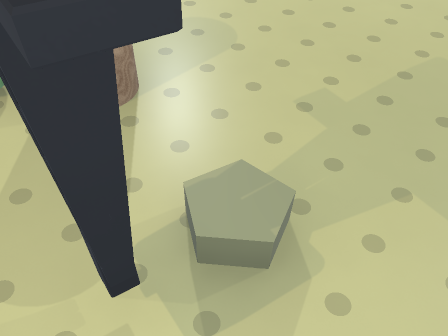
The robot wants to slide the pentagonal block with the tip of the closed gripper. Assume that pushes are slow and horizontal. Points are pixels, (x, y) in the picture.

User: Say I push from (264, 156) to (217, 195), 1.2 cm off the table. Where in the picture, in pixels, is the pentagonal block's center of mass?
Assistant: (237, 214)

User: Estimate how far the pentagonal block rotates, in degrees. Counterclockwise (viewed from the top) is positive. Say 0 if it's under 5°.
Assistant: 29
